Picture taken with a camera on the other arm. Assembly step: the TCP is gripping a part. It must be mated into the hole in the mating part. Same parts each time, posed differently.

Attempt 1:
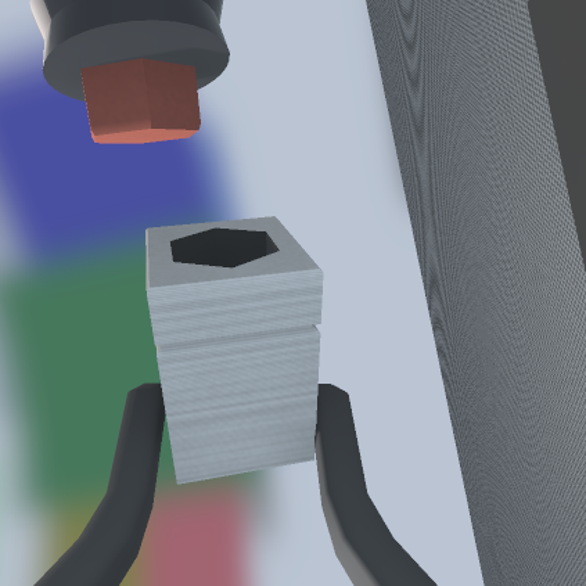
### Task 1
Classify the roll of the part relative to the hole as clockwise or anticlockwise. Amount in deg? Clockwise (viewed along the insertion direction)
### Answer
Anticlockwise, 7 deg
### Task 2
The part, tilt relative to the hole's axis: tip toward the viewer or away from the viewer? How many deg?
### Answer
Toward, 14 deg
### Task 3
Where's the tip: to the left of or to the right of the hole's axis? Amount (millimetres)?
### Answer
Left, 8.6 mm
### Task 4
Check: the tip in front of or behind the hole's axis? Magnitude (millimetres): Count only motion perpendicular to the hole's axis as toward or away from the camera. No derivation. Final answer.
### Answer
In front, 1.0 mm
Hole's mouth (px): [222, 245]

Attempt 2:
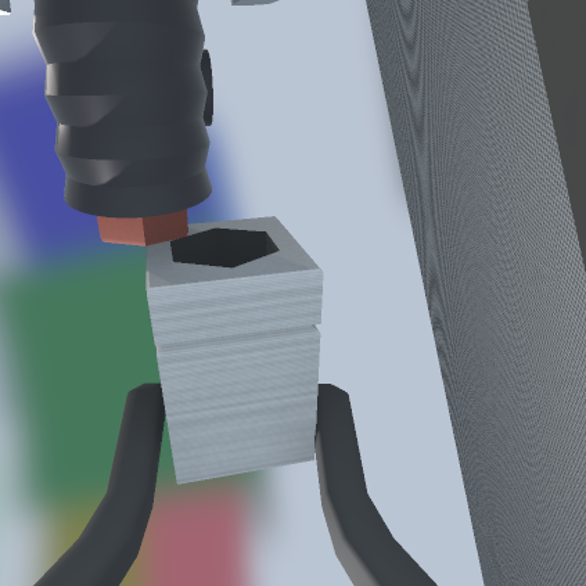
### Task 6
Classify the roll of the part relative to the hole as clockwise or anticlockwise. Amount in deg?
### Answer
0 deg
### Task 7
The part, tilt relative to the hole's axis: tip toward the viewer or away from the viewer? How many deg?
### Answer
Toward, 2 deg
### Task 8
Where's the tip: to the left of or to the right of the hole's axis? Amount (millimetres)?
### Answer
Left, 11.0 mm
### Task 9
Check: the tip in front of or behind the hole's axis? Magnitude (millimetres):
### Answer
Behind, 7.3 mm
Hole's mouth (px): [222, 245]

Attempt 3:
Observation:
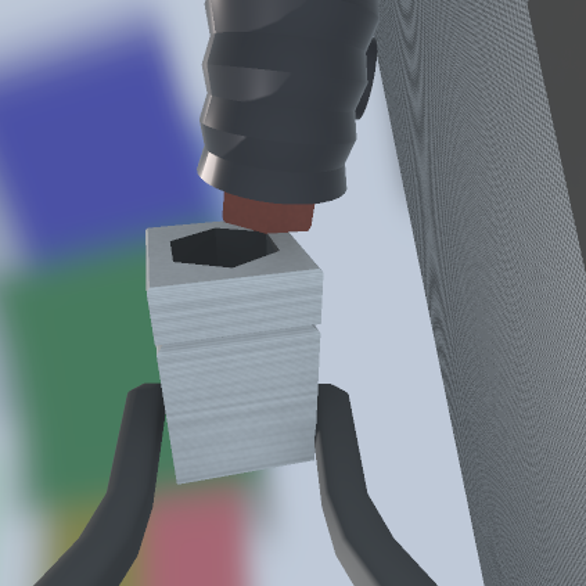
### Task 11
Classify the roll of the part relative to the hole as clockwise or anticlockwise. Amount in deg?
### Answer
Clockwise, 12 deg
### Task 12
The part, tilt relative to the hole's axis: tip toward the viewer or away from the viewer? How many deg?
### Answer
Toward, 2 deg
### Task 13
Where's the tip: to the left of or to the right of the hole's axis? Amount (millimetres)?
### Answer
Right, 6.4 mm
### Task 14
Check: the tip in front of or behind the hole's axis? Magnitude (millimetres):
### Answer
Behind, 4.1 mm
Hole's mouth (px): [222, 245]

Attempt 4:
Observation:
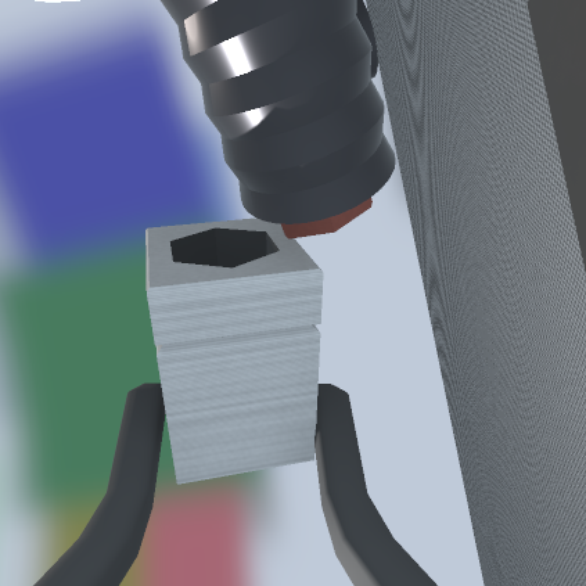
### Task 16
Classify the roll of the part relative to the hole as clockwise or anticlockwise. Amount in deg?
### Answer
Clockwise, 8 deg
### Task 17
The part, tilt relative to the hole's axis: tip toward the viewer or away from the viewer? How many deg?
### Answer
Away, 4 deg
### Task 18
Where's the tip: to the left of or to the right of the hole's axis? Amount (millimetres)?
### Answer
Right, 14.6 mm
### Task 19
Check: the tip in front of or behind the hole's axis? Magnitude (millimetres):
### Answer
Behind, 3.8 mm
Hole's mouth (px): [222, 245]
